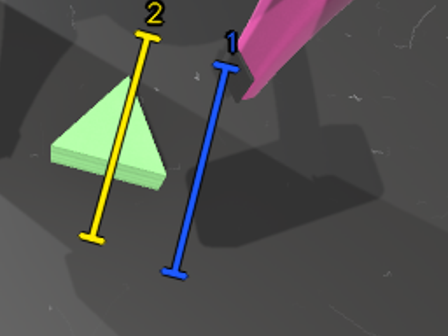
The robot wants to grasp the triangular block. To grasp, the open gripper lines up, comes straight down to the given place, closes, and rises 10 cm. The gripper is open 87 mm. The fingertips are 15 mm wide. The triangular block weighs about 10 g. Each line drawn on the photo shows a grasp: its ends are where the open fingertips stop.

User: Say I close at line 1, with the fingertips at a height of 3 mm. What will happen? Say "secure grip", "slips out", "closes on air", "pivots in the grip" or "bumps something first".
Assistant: closes on air
